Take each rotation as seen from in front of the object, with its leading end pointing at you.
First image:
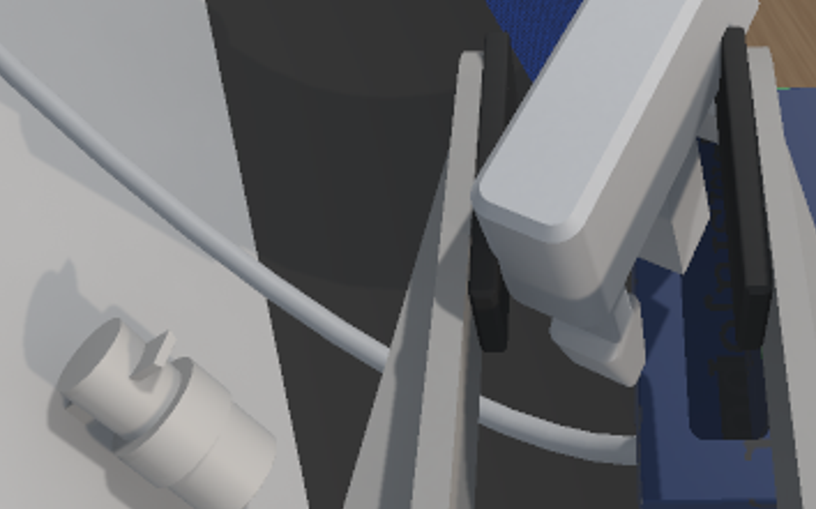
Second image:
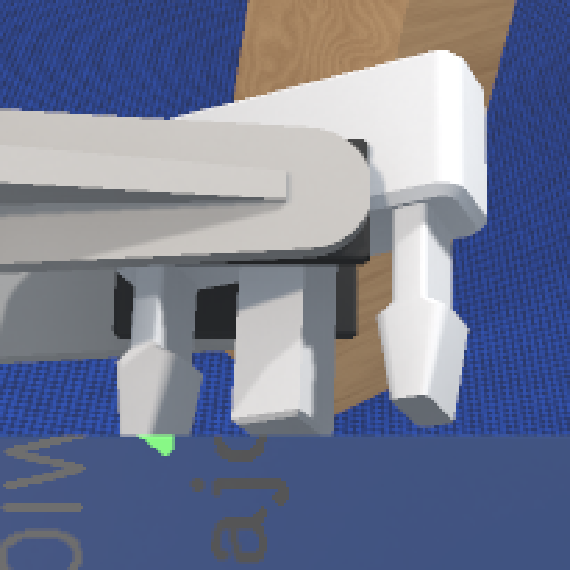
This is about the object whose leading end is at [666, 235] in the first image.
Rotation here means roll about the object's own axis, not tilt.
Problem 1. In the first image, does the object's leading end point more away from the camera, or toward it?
Away

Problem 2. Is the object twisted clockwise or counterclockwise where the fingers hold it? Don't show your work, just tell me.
Counterclockwise
